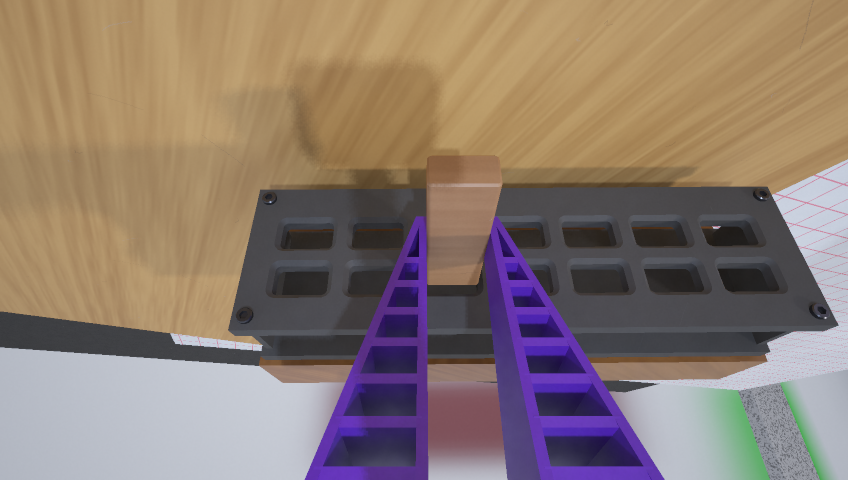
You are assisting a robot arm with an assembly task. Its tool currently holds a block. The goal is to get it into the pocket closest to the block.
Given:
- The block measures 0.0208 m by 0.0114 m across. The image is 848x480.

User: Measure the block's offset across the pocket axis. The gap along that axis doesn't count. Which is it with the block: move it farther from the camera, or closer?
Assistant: Move it closer to the camera, 1 mm.

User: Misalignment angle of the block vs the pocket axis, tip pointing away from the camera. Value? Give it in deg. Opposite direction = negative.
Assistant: -1

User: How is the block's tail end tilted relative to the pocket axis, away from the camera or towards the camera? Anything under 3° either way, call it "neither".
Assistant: neither

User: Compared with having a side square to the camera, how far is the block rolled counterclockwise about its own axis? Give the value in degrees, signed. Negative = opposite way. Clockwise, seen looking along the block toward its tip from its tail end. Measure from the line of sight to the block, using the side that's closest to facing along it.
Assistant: 8
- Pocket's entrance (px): (450, 277)
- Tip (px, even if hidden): (451, 273)
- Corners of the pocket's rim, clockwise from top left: (423, 263), (476, 262), (478, 291), (423, 292)
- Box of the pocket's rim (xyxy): [423, 262, 478, 292]
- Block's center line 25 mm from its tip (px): (455, 240)
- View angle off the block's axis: 27°
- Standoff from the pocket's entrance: 1 mm
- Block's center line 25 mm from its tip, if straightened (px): (455, 242)
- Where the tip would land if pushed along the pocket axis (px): (451, 274)
